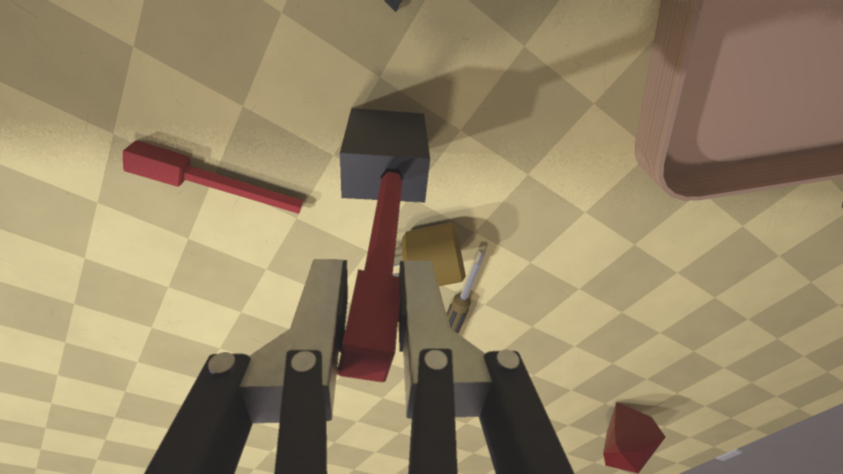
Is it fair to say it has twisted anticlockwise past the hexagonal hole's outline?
No
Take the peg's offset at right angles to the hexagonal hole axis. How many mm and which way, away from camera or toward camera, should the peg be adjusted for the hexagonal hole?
1.4 mm away from the camera.
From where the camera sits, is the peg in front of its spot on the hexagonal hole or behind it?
in front
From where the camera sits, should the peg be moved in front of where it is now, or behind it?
behind
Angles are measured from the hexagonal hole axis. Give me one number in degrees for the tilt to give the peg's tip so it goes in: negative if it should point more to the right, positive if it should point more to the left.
+4°
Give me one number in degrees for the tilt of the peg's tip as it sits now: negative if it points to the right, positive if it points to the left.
-4°
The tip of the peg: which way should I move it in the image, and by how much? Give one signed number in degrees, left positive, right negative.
4°
